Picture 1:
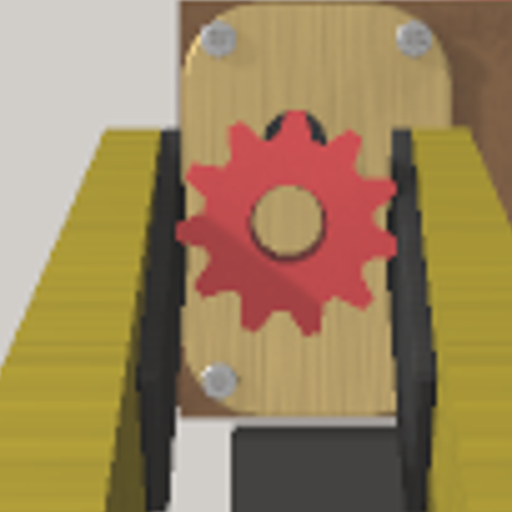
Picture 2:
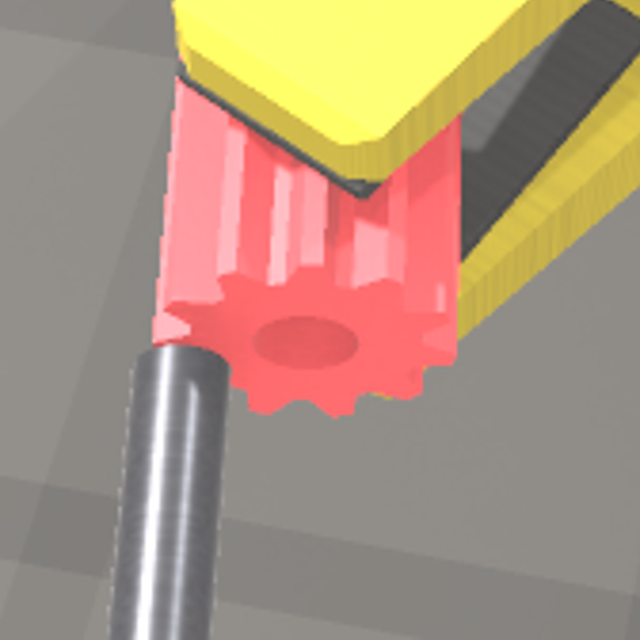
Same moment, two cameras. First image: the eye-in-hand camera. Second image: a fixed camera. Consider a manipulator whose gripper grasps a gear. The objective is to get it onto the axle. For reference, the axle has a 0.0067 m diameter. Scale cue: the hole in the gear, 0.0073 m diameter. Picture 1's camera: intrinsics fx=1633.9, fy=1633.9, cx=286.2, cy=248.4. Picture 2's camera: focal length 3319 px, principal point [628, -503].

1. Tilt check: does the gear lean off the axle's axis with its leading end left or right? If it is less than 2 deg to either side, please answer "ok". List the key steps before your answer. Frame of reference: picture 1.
Leading end at [288, 219]
20 mm back along its center line: [288, 223]
If it were straight, that would be at [288, 223]
The difference has a component of 0.0 px left
At about 10.66 px/mm, that's 0.0 / 10.66 = 0.0 mm
Its back end leans asin(0.0 / 20) = 0° that way
=> ok

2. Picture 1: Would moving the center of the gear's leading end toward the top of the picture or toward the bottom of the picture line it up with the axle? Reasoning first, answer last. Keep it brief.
Leading end at [288, 219], axle at [295, 141]
Gap along the axis ≈ 1.6 mm
Pushed straight on, it lands at [288, 219]
Its miss has a component of 78.1 px toward the bottom of the picture
Scale that way ≈ 9.36 px/mm
Offset = 78.1 / 9.36 = 8.3 mm
=> up
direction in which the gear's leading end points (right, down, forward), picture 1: [0.00, -0.04, 1.00]
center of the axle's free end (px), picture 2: [182, 369]
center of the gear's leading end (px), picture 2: [305, 343]
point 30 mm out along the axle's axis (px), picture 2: [213, 3]
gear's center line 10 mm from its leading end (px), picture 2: [313, 215]
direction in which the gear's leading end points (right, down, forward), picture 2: [0.02, 0.72, -0.69]
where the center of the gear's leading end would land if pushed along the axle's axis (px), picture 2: [304, 364]
